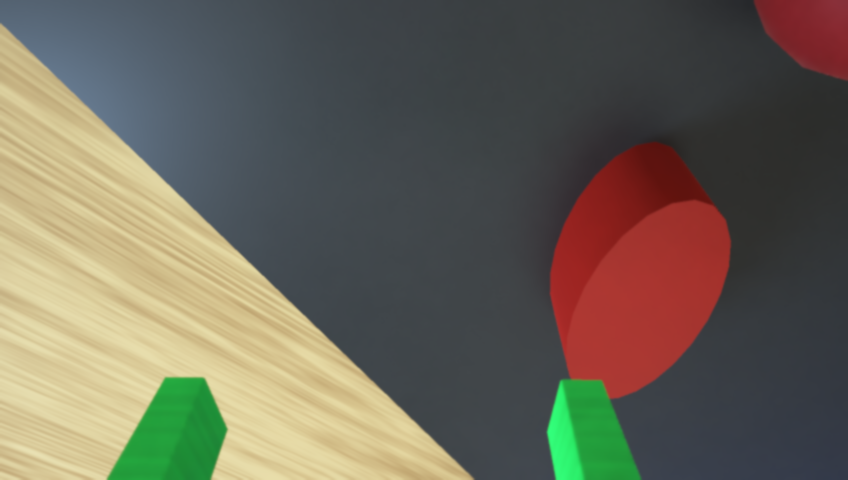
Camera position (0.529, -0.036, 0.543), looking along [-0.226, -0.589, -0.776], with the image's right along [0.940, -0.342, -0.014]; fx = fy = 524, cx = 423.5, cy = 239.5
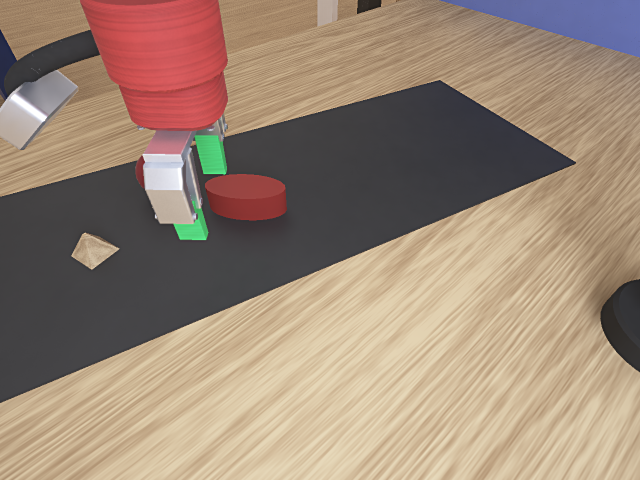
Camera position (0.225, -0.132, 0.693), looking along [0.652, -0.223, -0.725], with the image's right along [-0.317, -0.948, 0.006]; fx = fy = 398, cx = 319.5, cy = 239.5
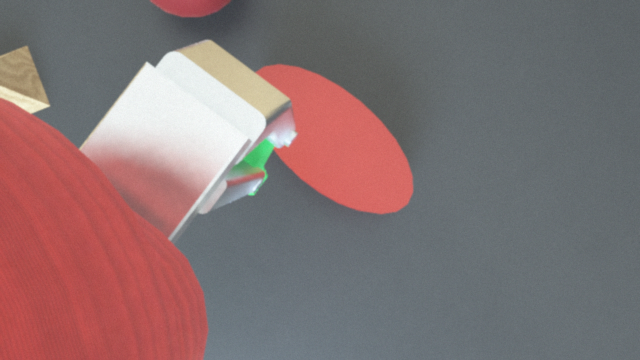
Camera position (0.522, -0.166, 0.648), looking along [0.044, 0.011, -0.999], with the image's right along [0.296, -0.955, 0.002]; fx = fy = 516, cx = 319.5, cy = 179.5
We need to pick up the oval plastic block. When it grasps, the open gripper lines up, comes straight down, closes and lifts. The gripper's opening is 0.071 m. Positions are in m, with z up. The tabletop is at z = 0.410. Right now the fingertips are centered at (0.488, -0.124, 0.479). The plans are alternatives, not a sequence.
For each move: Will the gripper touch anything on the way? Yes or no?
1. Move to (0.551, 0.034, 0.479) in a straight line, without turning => No
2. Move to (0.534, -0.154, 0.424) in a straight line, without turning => Yes
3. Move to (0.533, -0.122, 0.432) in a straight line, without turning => Yes
